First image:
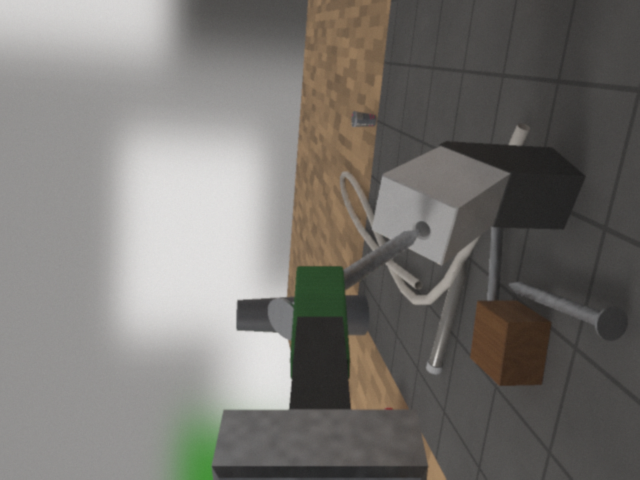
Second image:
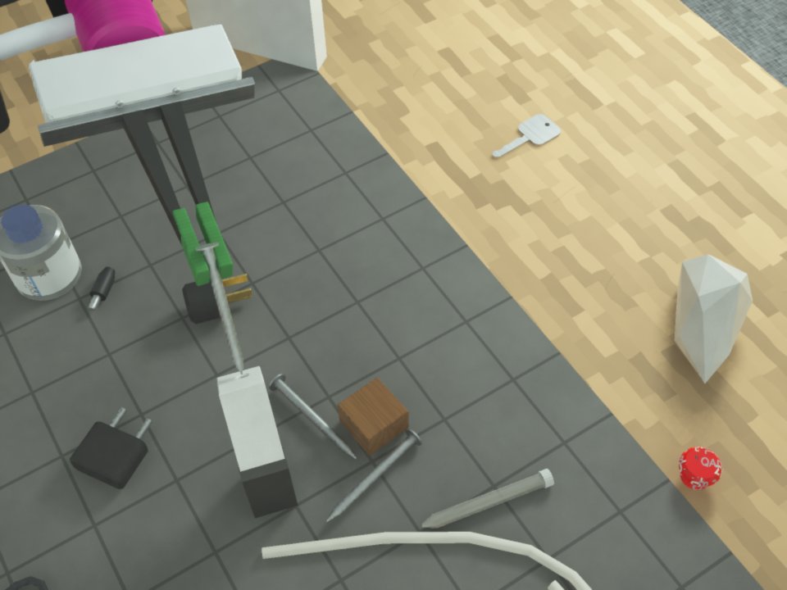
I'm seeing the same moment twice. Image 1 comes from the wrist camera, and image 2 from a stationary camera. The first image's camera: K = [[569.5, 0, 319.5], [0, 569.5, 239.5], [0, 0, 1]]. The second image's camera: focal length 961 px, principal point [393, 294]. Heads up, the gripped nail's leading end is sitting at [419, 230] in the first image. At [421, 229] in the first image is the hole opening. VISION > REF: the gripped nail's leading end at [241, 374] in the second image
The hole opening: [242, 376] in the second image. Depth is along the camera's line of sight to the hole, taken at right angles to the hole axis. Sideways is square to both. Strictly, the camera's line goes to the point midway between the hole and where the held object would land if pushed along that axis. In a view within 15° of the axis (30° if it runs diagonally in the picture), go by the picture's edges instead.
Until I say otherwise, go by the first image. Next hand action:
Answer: It's lined up and straight, so guide it straight in.
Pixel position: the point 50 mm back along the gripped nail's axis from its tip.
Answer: [338, 284]
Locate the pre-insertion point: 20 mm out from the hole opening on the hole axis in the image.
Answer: [392, 249]
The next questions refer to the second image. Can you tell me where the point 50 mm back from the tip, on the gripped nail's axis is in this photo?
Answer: [218, 289]
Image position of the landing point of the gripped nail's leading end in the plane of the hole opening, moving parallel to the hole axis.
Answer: [242, 376]
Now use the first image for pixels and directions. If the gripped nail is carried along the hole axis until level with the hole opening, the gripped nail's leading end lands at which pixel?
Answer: [421, 229]
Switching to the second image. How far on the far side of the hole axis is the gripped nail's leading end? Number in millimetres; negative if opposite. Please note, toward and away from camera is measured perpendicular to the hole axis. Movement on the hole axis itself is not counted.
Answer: 0
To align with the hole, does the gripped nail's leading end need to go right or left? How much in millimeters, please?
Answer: 0 mm
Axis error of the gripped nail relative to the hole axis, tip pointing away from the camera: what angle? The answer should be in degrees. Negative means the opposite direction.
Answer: 0.0
